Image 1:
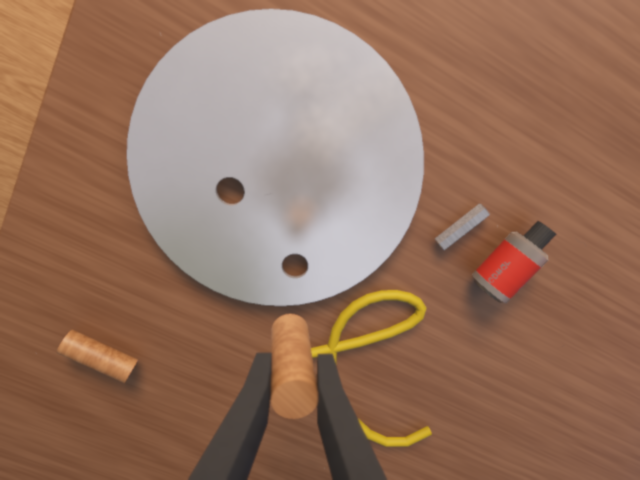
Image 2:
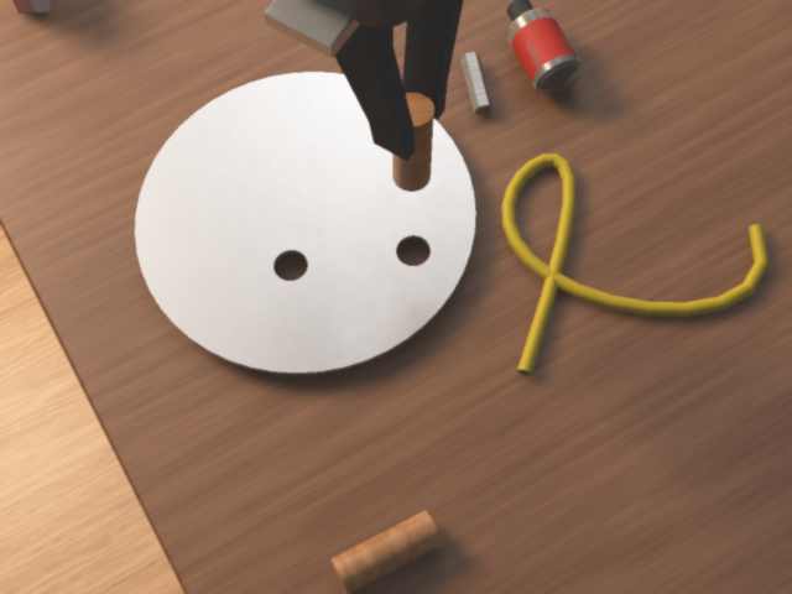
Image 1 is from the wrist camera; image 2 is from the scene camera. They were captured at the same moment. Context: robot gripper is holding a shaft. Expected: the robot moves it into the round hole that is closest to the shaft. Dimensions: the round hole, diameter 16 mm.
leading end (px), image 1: [289, 330]
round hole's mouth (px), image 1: [295, 266]
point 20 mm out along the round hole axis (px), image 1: [294, 280]
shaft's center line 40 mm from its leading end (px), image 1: [294, 392]
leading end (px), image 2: [411, 175]
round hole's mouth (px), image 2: [413, 250]
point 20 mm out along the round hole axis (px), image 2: [412, 230]
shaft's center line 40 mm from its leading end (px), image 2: [413, 115]
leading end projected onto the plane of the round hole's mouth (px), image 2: [414, 252]
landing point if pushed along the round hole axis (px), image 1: [294, 267]
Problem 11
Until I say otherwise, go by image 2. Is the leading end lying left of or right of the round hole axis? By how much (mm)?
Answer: 0 mm
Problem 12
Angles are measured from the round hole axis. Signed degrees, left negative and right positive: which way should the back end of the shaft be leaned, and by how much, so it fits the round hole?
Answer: -2.1°
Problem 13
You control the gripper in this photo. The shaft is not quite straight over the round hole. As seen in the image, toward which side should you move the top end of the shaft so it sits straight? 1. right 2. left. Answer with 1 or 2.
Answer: 2
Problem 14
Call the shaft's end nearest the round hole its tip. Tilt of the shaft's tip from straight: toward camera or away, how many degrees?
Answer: Toward, 4.0°
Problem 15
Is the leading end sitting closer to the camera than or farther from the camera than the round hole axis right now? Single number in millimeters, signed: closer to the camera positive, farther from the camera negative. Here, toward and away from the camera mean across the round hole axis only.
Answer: 1
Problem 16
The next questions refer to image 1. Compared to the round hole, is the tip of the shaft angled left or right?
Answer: Left.
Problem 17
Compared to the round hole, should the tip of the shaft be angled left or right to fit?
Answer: Right.
